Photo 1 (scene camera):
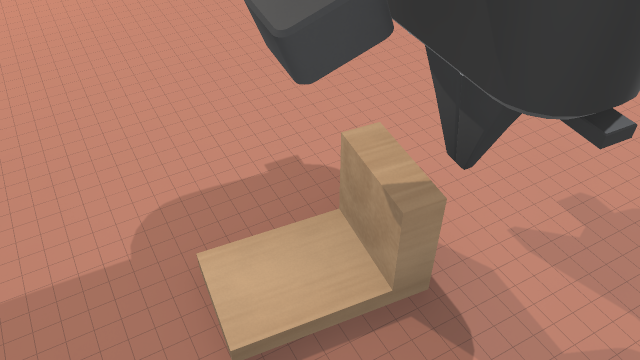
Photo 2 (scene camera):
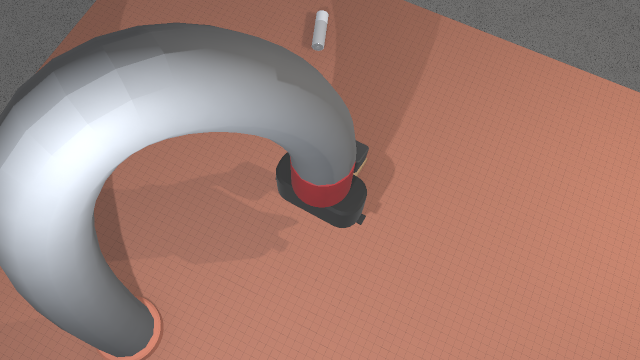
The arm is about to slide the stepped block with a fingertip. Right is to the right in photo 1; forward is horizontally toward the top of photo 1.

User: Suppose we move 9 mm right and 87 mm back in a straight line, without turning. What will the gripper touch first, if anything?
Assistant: Nothing
